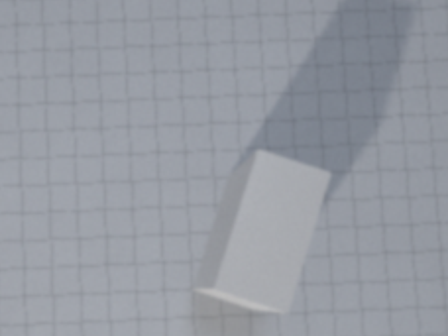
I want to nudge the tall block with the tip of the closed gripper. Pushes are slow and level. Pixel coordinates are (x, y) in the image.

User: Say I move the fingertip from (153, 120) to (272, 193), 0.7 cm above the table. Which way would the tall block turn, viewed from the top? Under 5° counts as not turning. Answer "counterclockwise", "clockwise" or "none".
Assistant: clockwise

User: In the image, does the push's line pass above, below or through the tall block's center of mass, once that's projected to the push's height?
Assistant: Above it

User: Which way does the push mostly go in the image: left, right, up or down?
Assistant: right
